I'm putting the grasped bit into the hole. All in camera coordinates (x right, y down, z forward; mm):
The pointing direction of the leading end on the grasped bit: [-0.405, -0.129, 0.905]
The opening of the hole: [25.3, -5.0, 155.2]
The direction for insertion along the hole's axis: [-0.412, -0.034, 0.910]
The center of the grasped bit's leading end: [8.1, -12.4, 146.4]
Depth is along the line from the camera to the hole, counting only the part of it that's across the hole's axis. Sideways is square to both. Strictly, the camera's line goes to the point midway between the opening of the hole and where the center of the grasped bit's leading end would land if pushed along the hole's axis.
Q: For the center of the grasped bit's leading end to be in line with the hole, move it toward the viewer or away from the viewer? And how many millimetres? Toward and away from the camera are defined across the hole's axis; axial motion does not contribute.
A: away, 19 mm

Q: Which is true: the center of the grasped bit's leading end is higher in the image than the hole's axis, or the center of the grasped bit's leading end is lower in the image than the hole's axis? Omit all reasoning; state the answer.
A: higher

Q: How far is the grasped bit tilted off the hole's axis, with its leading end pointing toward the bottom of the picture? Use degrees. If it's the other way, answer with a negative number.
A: -5

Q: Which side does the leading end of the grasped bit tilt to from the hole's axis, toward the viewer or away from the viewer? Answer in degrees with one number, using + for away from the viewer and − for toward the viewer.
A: 1
